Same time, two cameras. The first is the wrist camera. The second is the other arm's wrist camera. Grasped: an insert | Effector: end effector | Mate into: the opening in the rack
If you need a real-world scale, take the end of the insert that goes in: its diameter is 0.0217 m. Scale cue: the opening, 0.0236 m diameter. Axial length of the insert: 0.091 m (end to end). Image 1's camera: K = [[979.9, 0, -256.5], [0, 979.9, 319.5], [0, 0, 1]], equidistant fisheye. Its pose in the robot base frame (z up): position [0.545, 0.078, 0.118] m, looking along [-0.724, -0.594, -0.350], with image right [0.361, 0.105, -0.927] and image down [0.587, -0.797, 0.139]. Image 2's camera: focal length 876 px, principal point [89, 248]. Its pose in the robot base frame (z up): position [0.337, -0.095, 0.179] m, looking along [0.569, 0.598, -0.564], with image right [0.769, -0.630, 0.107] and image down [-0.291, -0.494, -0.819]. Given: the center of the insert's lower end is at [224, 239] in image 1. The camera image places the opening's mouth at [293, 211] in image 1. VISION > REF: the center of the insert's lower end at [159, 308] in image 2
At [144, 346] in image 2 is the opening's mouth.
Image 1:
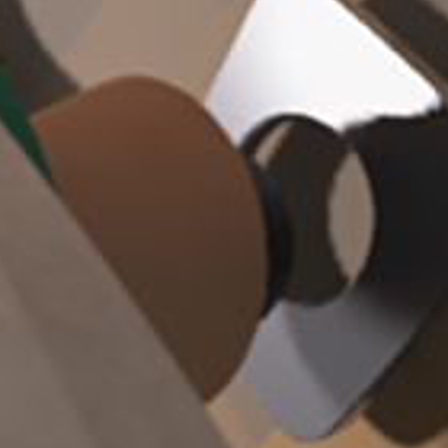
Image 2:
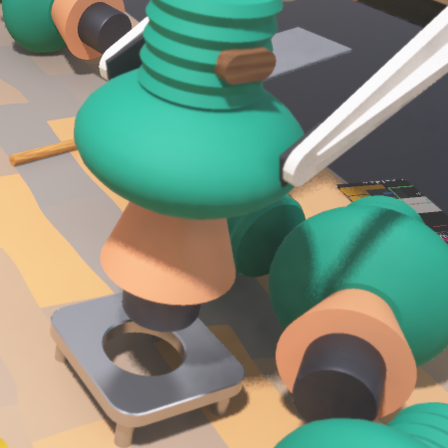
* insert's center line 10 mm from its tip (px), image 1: [166, 246]
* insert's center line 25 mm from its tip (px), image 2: [173, 233]
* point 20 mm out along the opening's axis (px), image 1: [189, 223]
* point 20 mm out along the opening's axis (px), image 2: [154, 291]
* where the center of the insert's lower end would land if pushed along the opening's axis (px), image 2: [152, 347]
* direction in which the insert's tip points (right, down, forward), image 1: [0.93, -0.12, 0.36]
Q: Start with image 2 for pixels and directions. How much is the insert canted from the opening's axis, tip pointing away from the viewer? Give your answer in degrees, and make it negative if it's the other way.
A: -1
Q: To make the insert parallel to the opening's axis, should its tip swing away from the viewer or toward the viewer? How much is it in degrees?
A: 1 degree away
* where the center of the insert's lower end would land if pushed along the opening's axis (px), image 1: [296, 229]
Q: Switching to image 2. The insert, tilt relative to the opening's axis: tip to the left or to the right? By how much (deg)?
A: 1 degree right
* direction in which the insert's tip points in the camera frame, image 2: [-0.10, 0.83, 0.55]
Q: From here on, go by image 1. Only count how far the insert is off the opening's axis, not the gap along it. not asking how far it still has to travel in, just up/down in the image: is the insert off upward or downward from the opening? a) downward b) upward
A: a
